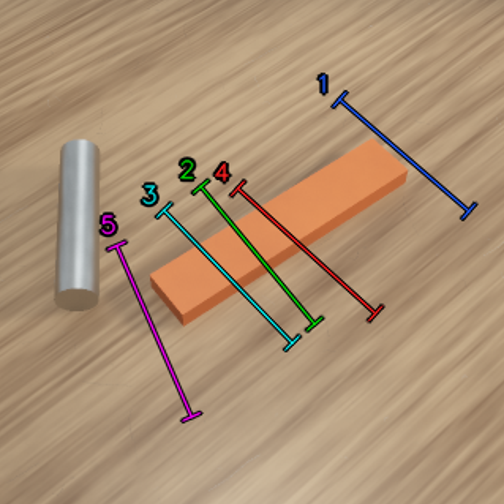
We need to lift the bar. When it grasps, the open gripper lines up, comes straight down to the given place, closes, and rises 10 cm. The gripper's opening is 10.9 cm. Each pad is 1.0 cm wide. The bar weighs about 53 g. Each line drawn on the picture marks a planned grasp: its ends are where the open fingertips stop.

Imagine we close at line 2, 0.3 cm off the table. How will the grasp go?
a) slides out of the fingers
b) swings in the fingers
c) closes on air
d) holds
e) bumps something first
d
